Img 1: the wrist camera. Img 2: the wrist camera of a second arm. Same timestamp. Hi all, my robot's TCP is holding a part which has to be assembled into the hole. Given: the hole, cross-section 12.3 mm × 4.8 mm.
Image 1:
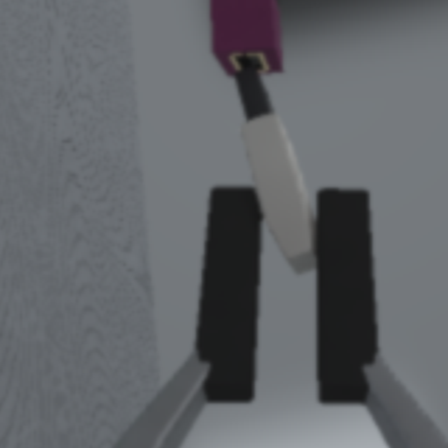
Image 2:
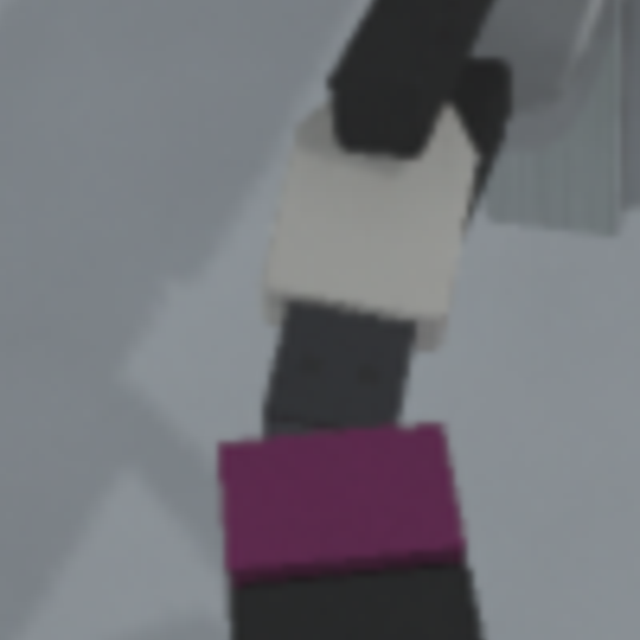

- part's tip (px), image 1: (251, 83)
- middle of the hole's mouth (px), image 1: (249, 63)
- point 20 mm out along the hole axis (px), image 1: (255, 166)
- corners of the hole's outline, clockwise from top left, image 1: (233, 55), (258, 53), (265, 69), (242, 71)
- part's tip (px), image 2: (327, 438)
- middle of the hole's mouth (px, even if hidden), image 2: (332, 474)
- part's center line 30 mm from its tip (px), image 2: (384, 160)
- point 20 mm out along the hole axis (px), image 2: (311, 308)
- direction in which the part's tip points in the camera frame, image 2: [-0.17, 0.88, -0.45]
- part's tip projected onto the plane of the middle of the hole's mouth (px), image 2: (332, 474)
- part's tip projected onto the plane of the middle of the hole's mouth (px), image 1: (250, 63)
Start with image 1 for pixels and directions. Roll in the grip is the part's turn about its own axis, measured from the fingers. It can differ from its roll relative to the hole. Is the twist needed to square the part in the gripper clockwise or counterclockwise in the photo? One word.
clockwise
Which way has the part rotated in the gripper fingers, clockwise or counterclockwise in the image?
Counterclockwise
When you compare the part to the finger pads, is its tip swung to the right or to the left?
left
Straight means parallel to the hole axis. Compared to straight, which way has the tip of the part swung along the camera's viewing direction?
Away from the camera
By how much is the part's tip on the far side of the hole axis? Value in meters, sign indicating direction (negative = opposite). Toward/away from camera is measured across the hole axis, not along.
0.0000
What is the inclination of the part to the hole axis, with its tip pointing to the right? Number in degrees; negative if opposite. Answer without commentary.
-11
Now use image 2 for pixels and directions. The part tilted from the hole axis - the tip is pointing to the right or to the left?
left
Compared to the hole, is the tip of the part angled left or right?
Left.
